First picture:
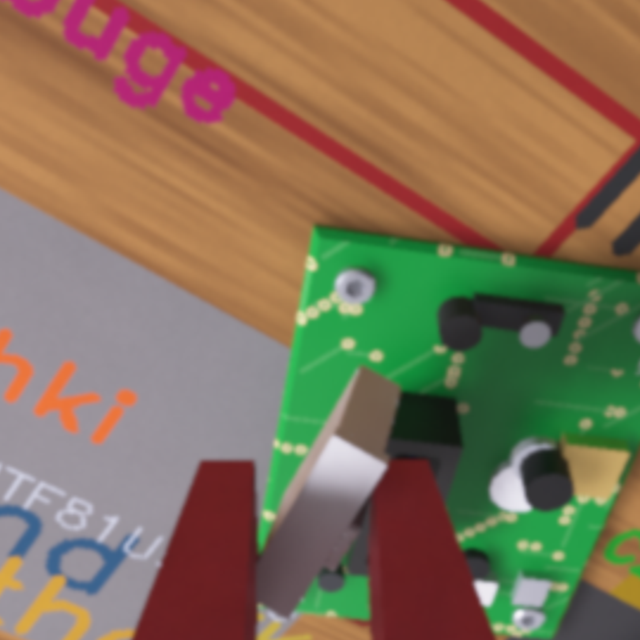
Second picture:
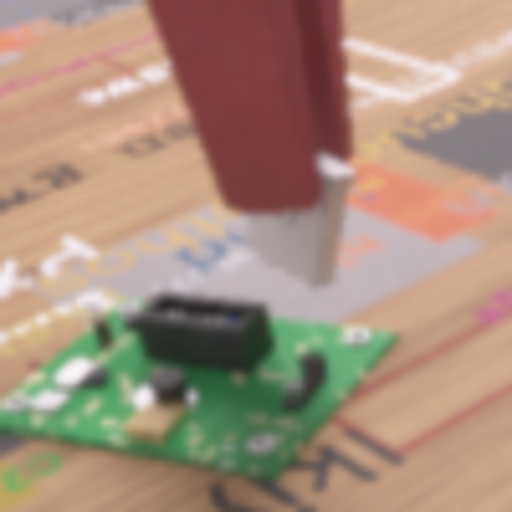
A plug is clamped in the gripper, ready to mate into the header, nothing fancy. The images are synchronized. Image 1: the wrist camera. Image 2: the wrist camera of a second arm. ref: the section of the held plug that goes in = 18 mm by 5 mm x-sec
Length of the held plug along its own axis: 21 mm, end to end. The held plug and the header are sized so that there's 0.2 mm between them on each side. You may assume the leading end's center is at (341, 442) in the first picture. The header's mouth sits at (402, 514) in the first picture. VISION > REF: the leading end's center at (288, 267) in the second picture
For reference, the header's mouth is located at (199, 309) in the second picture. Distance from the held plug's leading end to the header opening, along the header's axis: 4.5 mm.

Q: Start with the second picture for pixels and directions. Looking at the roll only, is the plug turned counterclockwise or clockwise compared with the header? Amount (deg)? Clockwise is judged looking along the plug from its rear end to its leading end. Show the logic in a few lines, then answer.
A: Across its leading end, its midline runs from (254, 248) to (324, 287)
Matched to the header, that would run from (244, 251) to (334, 283)
So it's rolled about 17° clockwise
=> 17° clockwise
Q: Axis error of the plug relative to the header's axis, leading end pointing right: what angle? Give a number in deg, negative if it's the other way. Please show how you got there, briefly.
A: Leading end at (288, 267)
10 mm back along its center line: (296, 213)
If it were straight, that would be at (278, 214)
The difference has a component of 18.3 px right
At about 5.89 px/mm, that's 18.3 / 5.89 = 3.1 mm
Its rear end leans asin(3.1 / 10) = 18° that way, so its leading end points left
=> -18
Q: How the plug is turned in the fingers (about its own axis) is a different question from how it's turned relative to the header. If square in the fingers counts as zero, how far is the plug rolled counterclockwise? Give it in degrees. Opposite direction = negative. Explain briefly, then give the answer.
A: Across its leading end, its midline runs from (254, 248) to (324, 287)
Square in the fingers, that would run from (240, 254) to (337, 280)
So it's rolled about 28° clockwise
=> -28
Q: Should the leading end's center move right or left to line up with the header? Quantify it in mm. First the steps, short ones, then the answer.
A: Leading end at (288, 267), header at (199, 309)
Gap along the axis ≈ 4.5 mm
Pushed straight in, it lands at (293, 290)
Its miss has a component of 96.4 px right
Scale that way ≈ 5.75 px/mm
Offset = 96.4 / 5.75 = 16.8 mm
=> 16.8 mm left
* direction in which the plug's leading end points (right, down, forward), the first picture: [0.16, -0.48, 0.86]
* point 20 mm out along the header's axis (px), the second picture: (173, 204)
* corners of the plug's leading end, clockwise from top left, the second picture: (243, 250), (264, 245), (335, 284), (314, 289)
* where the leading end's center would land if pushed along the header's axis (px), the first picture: (340, 415)
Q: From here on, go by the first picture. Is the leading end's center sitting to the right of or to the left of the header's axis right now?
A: left
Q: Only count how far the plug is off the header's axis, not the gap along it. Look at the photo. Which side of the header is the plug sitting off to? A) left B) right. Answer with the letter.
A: A
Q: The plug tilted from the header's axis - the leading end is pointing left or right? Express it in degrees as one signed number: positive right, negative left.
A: 8
